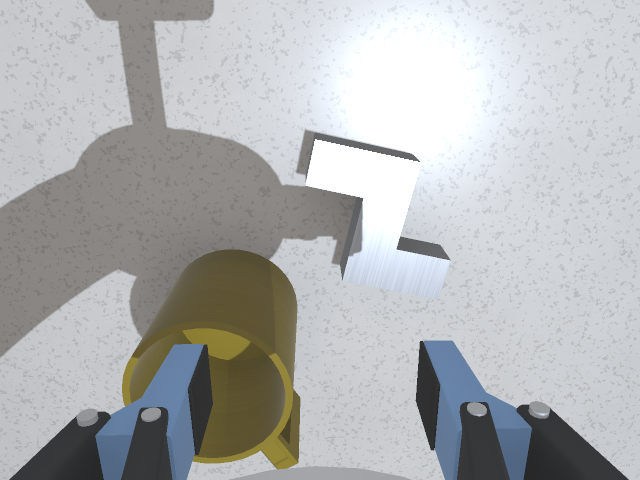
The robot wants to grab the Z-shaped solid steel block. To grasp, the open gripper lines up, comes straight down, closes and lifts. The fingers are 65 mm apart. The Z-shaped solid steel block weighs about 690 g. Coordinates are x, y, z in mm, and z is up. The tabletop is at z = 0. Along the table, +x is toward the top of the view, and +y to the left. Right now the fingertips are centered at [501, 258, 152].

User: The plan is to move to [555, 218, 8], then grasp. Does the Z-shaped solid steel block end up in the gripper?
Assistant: No.

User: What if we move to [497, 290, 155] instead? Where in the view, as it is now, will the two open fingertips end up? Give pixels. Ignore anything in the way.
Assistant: [105, 391] and [314, 388]

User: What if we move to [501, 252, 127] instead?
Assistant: [240, 332] and [420, 329]
